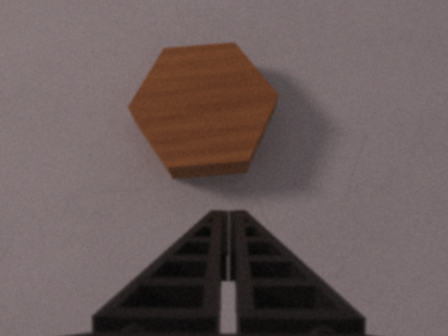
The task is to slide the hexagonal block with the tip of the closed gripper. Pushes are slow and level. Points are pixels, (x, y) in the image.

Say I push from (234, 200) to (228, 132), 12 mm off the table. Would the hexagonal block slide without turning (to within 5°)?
No.
